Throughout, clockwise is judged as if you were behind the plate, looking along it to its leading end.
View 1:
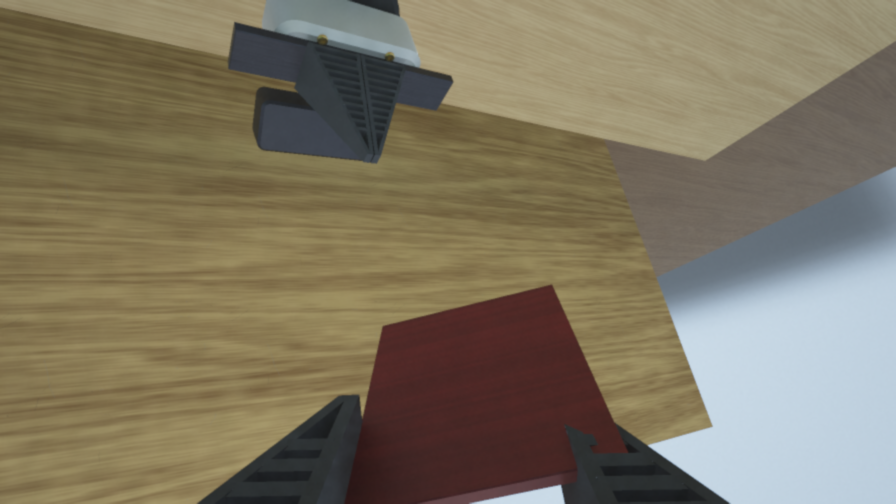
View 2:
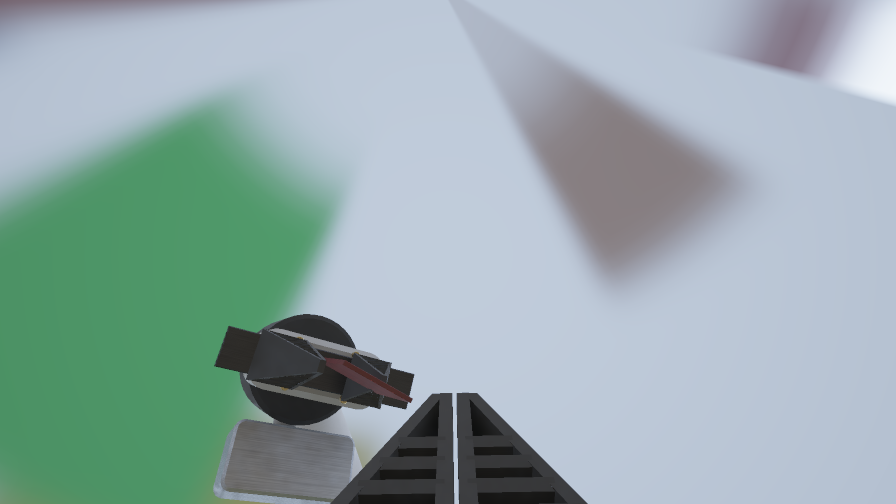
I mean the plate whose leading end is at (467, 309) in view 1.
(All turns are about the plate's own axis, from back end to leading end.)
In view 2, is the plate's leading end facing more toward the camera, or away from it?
Toward

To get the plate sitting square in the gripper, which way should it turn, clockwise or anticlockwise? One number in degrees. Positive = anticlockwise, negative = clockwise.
-14

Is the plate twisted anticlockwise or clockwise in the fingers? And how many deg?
14° anticlockwise
